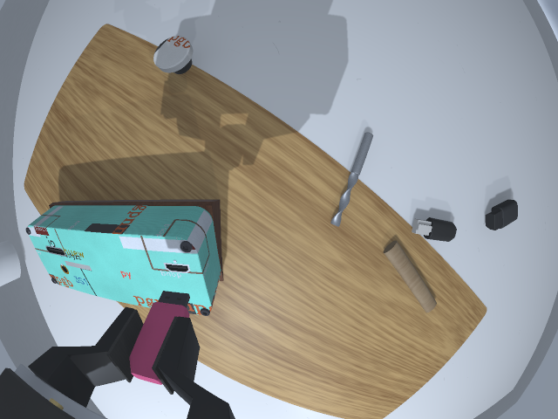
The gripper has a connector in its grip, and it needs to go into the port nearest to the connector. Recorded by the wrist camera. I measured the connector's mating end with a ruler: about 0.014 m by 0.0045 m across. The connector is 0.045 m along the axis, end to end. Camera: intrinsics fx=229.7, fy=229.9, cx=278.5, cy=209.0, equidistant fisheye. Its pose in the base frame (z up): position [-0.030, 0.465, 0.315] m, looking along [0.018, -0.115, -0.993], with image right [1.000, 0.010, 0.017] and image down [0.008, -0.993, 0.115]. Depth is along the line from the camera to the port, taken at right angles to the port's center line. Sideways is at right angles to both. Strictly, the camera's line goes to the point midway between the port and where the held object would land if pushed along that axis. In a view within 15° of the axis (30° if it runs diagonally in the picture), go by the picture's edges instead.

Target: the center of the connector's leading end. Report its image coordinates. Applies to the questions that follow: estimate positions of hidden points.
[177, 294]
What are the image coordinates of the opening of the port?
[177, 268]
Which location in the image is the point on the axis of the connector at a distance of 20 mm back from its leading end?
[164, 327]
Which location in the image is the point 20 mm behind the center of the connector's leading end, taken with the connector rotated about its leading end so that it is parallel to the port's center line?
[164, 327]
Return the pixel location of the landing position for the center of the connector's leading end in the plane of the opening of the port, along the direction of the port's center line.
[190, 263]
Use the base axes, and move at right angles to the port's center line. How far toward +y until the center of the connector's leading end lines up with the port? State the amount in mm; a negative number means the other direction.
-4
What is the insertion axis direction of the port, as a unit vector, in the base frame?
[0.00, 0.35, -0.94]
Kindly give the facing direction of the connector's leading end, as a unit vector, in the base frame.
[0.00, 0.35, -0.94]
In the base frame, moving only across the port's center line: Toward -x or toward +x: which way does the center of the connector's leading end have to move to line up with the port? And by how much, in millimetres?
10 mm -x
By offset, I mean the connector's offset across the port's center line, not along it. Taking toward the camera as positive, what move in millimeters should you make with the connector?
-9 mm
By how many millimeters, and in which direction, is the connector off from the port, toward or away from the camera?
9 mm toward the camera
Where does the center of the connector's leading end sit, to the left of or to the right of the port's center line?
right
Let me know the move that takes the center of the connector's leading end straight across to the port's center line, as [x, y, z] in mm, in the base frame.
[-9.7, -4.5, -1.7]
